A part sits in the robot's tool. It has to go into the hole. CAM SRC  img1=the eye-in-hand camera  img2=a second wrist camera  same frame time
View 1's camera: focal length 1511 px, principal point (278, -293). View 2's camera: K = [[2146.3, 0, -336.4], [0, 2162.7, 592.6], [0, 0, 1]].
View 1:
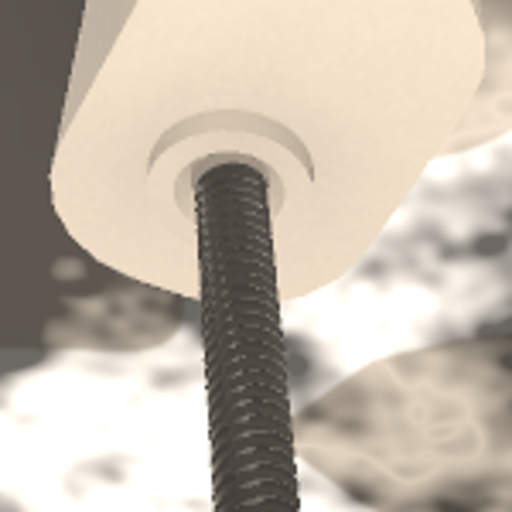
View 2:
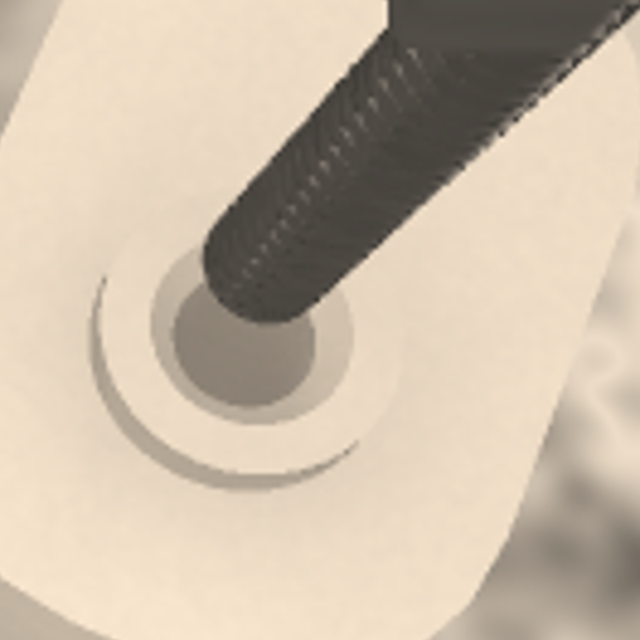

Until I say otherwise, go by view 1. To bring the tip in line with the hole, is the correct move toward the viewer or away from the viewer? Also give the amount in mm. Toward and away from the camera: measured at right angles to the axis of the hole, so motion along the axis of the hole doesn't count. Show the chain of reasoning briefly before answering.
View 1: tip at (230, 186), hole at (229, 193)
View 2: tip at (261, 266), hole at (251, 328)
Let g be the gap along the axis, d the offset away from view 1's camera, and s the offset to the right in view 1
s ≈ 0.1 mm
In view 1 it looks -0.5 mm out along the axis: 0.72 g + 0.7 d = -0.5
In view 2 it looks 2.5 mm out along the axis: 0.44 g - 0.74 d + 0.5 s = 2.5
Solving: g = 1.6 mm, d = -2.4 mm
Final answer: Away, 2.4 mm
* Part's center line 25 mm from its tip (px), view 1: (253, 467)
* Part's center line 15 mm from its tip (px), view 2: (407, 117)
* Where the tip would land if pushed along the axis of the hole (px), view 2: (252, 280)
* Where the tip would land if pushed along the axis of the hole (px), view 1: (231, 172)
